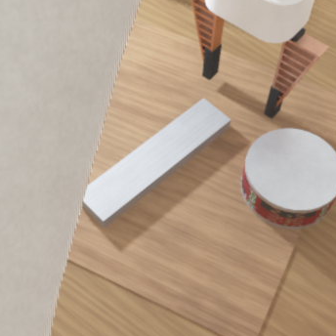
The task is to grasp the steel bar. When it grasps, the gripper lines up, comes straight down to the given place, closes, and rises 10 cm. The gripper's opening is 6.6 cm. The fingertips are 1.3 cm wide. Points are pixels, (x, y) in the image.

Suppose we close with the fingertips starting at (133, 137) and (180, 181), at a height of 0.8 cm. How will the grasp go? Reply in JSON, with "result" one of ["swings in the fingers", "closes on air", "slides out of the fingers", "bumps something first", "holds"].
{"result": "holds"}
